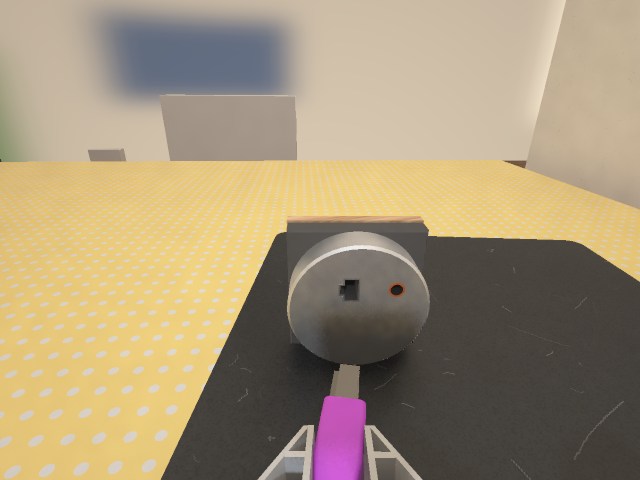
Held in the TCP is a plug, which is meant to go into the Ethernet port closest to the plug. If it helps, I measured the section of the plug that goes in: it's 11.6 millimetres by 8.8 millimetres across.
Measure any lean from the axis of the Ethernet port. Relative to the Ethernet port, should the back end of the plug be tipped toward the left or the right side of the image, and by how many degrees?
Toward the right side, 11 degrees
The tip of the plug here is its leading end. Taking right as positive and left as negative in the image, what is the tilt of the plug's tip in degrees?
11°
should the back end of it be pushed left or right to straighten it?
right
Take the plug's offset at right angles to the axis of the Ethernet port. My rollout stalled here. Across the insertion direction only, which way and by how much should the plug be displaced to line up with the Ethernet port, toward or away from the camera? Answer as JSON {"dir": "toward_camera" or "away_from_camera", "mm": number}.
{"dir": "toward_camera", "mm": 1.9}
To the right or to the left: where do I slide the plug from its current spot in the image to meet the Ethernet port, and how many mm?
To the right, 6.1 mm
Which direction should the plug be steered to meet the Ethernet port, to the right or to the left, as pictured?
It should be steered to the right.
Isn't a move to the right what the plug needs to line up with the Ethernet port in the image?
Yes
